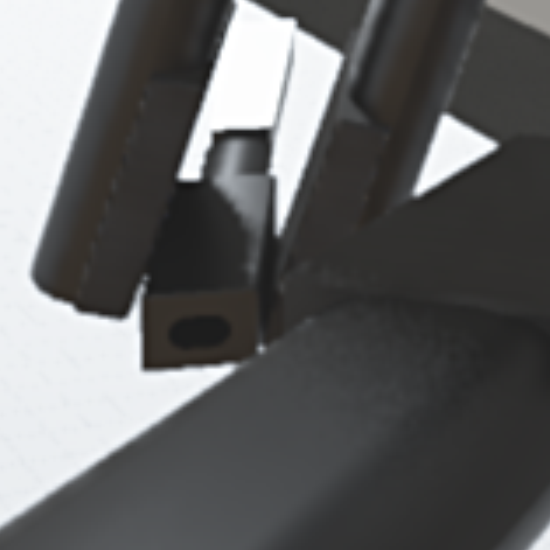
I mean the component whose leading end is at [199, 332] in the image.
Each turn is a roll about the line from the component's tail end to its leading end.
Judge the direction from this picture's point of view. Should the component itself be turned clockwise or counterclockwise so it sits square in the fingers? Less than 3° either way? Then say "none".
Clockwise
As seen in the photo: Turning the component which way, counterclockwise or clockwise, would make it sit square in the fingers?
Clockwise
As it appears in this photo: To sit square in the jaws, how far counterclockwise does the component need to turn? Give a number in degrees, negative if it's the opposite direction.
-17
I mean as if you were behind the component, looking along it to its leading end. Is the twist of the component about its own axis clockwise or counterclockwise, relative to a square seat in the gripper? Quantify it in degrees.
Clockwise, 17°
